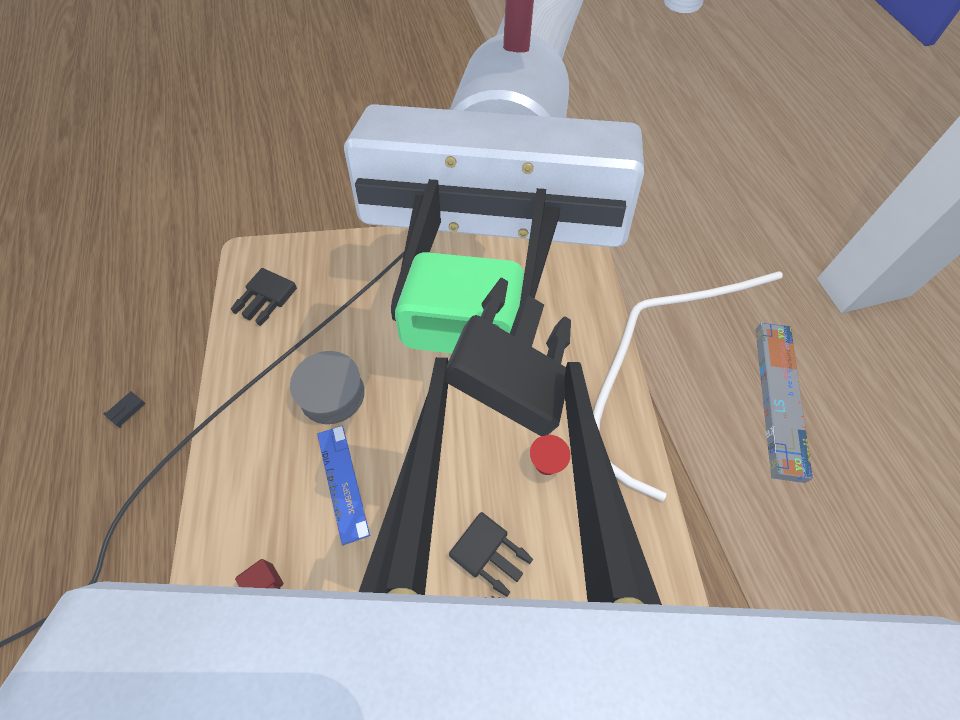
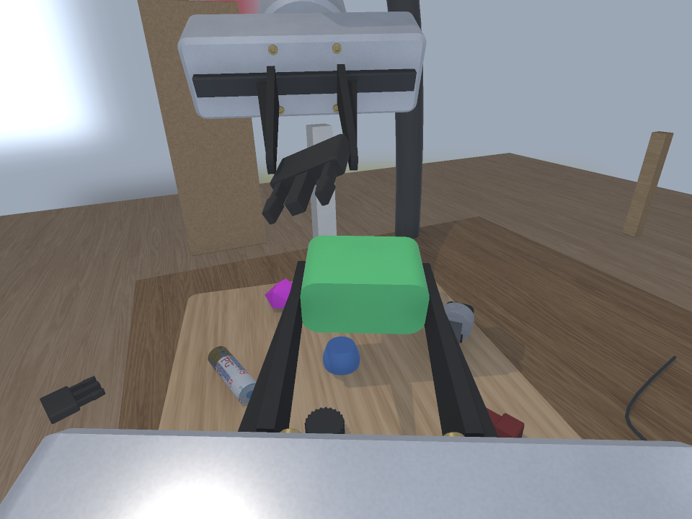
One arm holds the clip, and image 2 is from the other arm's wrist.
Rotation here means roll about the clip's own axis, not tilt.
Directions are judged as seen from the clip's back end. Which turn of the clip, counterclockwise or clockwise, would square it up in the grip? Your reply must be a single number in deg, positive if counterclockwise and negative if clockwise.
+27
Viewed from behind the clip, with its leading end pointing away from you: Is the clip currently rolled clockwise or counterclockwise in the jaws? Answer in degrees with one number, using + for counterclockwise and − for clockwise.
-27
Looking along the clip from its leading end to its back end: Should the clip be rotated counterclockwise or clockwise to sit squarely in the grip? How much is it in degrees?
clockwise, 27°
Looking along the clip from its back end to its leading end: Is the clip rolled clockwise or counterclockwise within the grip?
clockwise
